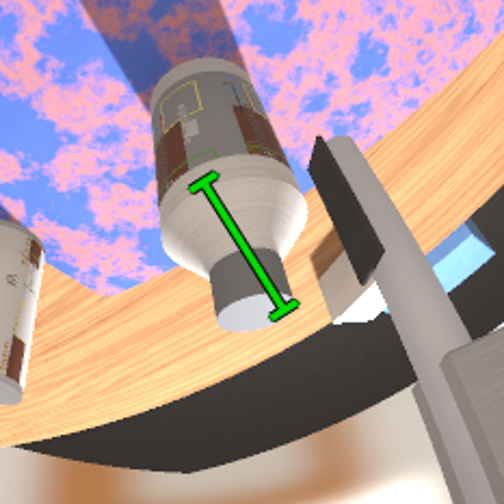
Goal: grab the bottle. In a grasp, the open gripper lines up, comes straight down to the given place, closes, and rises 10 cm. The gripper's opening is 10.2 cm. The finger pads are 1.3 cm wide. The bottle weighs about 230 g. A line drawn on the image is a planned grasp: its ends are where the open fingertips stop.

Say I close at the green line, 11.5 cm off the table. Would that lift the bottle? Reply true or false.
true
